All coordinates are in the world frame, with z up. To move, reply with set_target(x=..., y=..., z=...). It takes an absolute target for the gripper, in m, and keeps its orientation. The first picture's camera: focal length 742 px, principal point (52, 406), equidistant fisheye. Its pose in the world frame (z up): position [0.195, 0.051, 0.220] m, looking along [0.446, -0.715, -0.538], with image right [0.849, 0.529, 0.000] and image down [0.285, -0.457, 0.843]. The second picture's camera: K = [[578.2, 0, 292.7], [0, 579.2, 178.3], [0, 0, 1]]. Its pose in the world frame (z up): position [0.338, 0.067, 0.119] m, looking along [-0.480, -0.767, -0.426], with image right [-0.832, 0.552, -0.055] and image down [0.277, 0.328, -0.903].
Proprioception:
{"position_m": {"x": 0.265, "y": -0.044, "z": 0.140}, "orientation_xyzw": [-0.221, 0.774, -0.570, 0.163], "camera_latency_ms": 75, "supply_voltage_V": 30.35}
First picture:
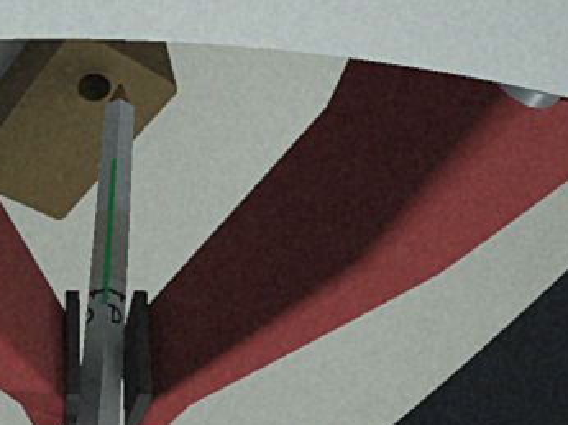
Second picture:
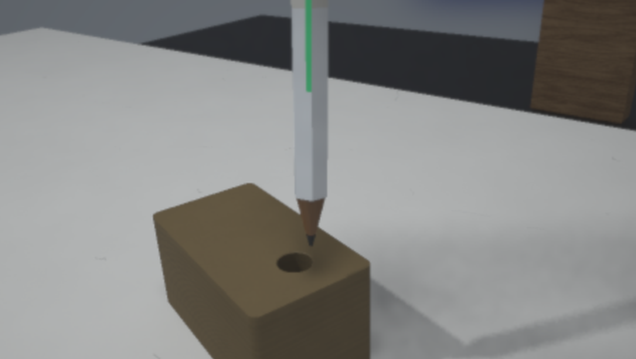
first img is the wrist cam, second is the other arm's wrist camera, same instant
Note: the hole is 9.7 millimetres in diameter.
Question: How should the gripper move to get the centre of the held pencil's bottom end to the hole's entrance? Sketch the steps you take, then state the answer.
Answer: Now at {"x": 0.265, "y": -0.044, "z": 0.140}
Move by {"x": -0.001, "y": -0.010, "z": -0.011}
x: 0.265 - 0.001 = 0.264
y: -0.044 - 0.010 = -0.054
z: 0.140 - 0.011 = 0.129
=> set_target(x=0.264, y=-0.054, z=0.129)
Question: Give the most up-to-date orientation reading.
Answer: [-0.221, 0.774, -0.570, 0.163]
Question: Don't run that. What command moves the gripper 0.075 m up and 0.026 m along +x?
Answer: set_target(x=0.291, y=-0.044, z=0.215)
